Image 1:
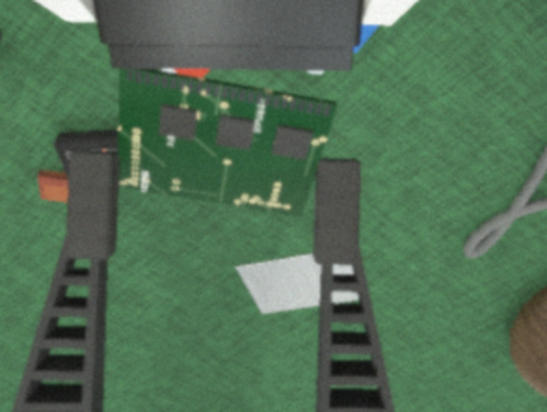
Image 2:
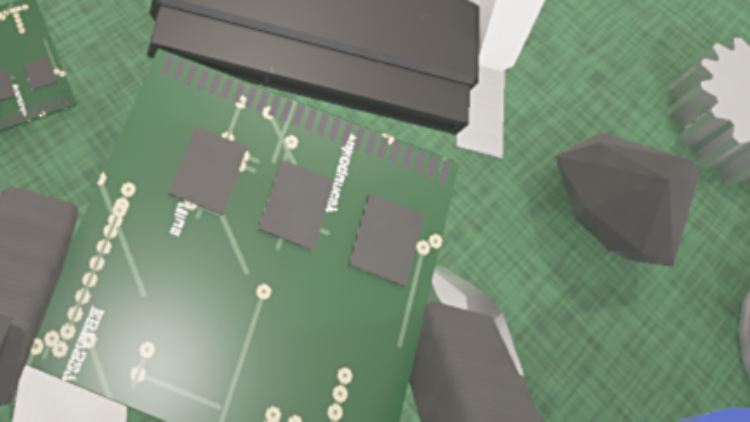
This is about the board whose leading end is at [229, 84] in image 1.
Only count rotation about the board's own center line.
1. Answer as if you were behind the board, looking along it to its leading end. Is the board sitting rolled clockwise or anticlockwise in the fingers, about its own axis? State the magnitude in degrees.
anticlockwise, 5°
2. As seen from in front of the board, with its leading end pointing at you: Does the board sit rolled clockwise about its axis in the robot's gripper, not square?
yes
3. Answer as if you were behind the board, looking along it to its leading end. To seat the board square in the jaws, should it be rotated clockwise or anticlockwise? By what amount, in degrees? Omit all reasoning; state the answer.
clockwise, 5°
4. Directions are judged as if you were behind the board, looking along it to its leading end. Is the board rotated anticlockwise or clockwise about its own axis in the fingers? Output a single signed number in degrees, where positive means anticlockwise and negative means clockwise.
5
